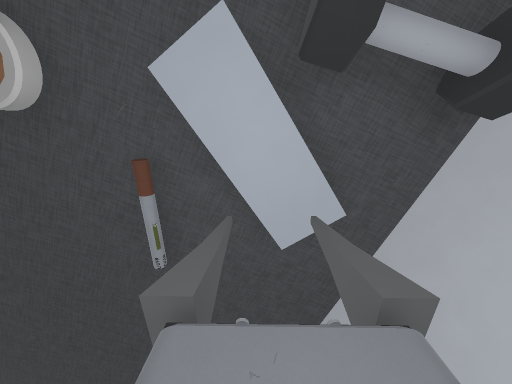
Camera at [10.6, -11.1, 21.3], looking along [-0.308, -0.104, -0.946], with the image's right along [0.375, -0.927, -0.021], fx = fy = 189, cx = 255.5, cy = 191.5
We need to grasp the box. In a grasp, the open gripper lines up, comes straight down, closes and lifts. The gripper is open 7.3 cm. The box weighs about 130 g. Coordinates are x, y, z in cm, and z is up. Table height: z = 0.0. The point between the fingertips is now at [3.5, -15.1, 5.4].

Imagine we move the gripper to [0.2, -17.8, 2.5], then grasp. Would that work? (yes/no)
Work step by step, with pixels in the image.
Open fingertips: [248, 239] and [312, 239]
Their height above the table: 2.5 cm
Way in: clear.
The fingers overlap it by 0.7 cm from their tips.
They meet a corner or a slope.
That's too steep for friction to hold.
Answer: no
